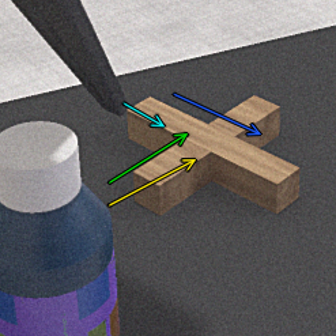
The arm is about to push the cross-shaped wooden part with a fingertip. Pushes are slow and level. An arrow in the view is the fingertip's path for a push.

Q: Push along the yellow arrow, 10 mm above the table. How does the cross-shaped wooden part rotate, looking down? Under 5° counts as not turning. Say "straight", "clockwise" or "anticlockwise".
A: straight
